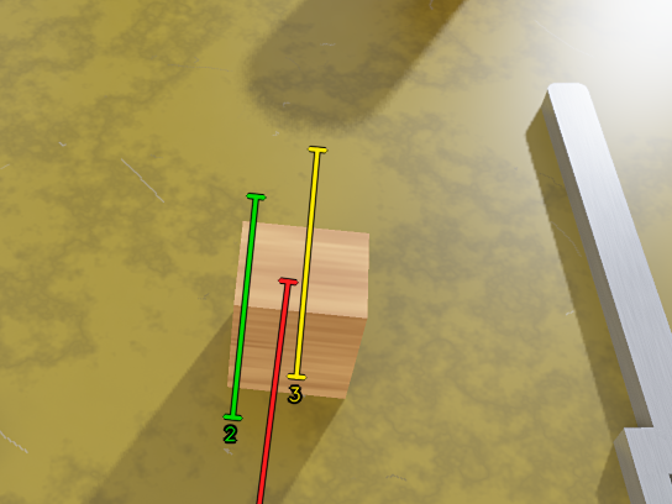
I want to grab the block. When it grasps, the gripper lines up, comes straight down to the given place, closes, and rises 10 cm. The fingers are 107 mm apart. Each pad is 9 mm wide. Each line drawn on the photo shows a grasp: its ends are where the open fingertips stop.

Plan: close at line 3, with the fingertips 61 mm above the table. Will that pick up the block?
No.
